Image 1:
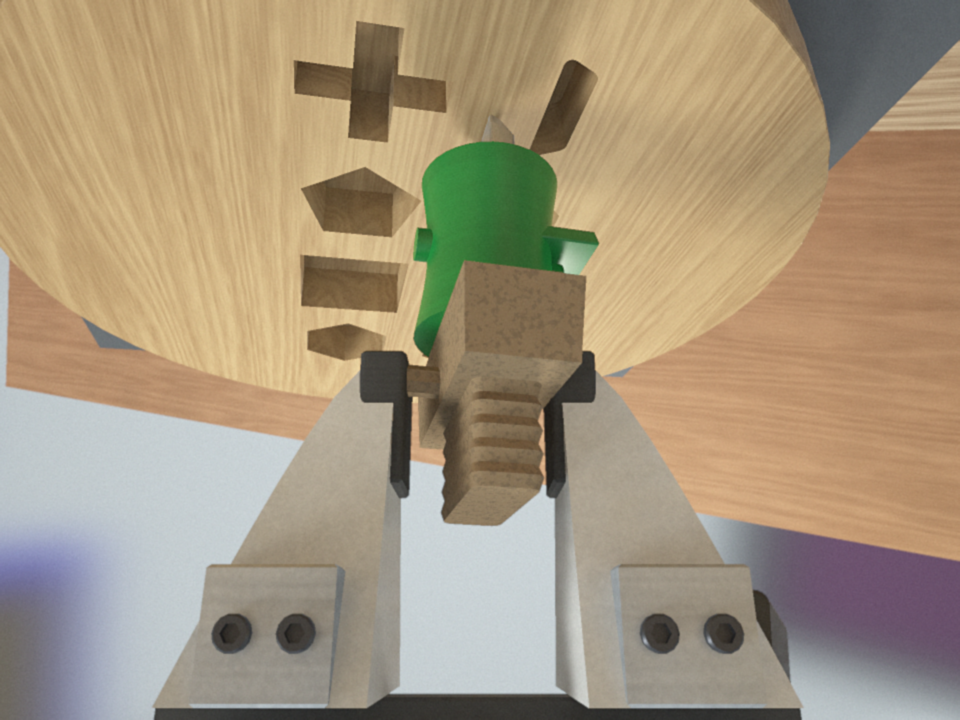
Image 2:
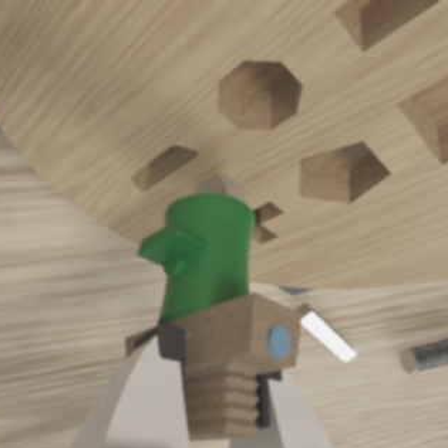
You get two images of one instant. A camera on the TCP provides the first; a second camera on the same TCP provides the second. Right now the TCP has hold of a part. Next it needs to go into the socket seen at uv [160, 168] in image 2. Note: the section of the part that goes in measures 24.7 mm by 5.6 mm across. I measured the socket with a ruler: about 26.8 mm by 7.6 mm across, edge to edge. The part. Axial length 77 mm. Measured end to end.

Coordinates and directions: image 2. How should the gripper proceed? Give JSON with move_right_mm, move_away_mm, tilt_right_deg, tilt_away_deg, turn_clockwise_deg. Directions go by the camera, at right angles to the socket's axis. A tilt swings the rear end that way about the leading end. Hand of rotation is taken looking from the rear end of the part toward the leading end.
{"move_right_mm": -15.3, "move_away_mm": -2.2, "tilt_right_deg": -2, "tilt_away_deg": -1, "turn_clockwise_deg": 0}

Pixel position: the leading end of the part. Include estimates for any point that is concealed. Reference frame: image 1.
(489, 135)

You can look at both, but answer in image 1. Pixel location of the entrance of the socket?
(563, 113)

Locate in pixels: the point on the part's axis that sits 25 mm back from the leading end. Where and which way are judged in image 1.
(489, 236)

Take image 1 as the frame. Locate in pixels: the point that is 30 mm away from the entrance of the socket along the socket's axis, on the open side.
(576, 239)

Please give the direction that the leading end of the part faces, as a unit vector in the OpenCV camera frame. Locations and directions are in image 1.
[0.01, -0.91, 0.42]

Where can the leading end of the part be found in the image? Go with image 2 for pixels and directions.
(210, 181)

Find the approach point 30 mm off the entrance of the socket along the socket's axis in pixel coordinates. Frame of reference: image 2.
(150, 256)

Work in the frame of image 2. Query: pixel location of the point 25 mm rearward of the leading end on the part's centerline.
(208, 254)

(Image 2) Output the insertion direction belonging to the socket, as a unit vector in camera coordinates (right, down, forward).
[0.06, -0.94, 0.33]

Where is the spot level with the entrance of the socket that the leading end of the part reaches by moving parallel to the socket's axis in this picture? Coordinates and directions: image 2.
(210, 179)

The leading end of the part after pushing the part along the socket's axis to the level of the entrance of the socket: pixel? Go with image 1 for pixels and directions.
(489, 131)

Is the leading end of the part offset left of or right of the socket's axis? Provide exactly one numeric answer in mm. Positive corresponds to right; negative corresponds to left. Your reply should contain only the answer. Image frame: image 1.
-15
